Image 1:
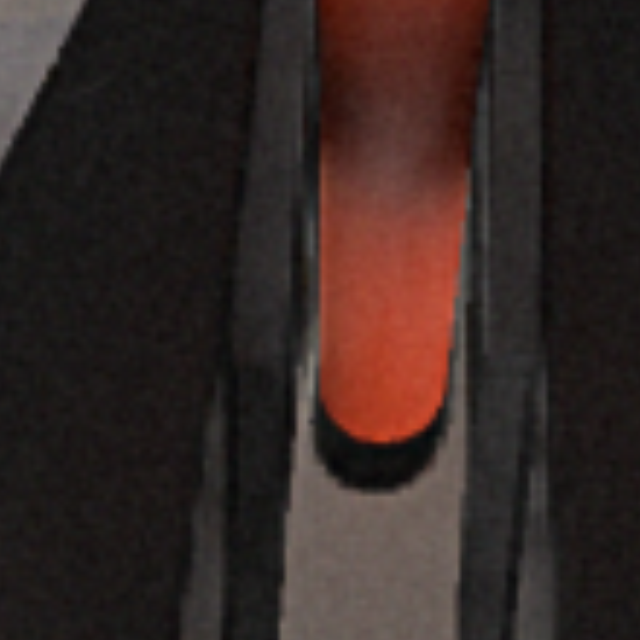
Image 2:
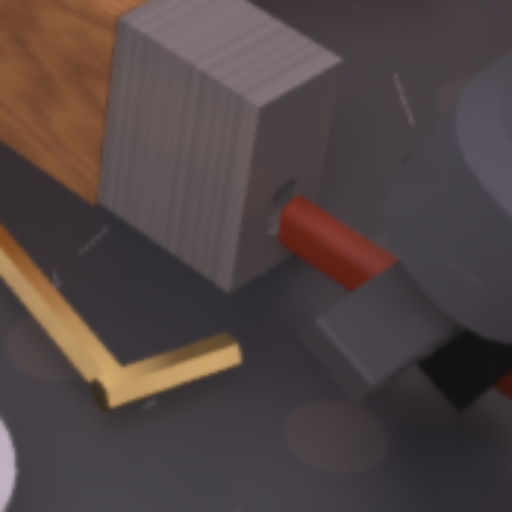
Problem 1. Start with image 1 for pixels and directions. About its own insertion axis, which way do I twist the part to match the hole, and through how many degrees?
Clockwise, through 3 degrees.
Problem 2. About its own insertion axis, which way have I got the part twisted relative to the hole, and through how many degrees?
Counterclockwise, through 3 degrees.
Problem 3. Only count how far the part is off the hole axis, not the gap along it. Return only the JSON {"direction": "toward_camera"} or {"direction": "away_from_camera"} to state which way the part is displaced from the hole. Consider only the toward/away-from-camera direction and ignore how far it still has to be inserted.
{"direction": "away_from_camera"}
